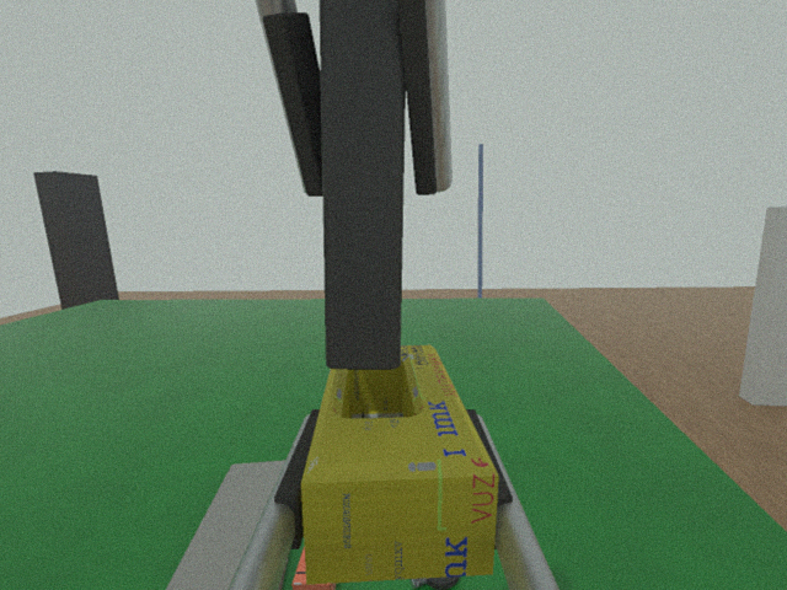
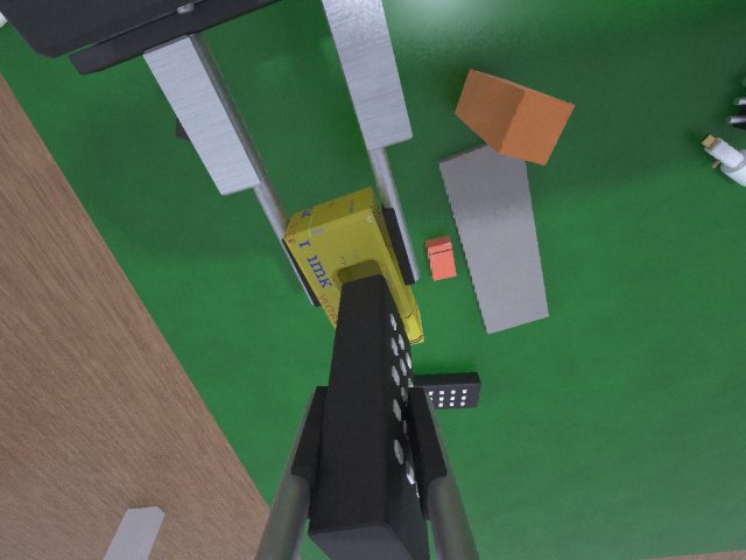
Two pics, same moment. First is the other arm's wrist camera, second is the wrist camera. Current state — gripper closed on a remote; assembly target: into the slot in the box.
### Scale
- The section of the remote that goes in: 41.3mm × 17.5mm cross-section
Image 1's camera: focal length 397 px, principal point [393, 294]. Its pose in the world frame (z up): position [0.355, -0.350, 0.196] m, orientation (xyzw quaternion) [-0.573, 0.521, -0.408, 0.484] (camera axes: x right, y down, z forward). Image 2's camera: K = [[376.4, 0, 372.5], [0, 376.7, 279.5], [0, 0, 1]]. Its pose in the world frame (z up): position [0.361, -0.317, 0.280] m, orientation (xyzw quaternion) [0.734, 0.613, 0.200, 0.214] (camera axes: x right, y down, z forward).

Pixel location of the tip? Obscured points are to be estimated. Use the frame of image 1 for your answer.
[366, 342]
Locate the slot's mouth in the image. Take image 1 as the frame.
[377, 378]
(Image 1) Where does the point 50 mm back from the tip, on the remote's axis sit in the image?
[366, 154]
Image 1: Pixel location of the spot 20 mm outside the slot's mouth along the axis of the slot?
[376, 310]
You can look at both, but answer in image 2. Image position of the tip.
[377, 317]
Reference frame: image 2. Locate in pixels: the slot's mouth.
[372, 304]
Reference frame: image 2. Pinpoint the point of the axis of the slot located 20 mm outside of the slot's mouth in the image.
[372, 336]
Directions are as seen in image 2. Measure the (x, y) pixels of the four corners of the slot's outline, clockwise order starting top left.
[334, 273], [375, 260], [406, 332], [369, 342]
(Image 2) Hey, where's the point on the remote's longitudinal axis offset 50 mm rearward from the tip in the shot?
[377, 427]
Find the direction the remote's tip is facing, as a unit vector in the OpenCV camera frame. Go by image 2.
[0.01, -0.58, 0.81]
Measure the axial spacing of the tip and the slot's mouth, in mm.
11.3 mm
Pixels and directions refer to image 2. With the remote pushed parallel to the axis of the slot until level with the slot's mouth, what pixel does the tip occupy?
[377, 300]
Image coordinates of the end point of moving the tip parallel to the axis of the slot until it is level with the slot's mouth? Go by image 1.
[366, 381]
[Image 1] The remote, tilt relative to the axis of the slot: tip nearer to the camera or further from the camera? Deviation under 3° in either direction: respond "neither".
neither
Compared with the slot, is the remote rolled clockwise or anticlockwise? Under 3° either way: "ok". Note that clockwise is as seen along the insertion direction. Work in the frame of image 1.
ok
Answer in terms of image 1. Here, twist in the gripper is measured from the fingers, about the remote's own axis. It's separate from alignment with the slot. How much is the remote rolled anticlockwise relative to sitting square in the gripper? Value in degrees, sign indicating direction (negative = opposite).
19
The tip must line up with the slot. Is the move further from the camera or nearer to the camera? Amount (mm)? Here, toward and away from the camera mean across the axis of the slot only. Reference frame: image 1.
Further, 1.7 mm
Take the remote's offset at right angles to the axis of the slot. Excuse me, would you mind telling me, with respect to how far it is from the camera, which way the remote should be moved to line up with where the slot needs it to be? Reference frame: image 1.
Farther from the camera
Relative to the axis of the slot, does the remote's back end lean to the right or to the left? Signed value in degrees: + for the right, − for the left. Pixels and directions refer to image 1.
1
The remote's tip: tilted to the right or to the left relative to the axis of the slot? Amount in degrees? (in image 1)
Left, 1°
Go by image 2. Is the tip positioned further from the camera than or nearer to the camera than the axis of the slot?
Nearer
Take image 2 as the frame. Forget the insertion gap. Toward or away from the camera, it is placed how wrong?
Too much toward the camera
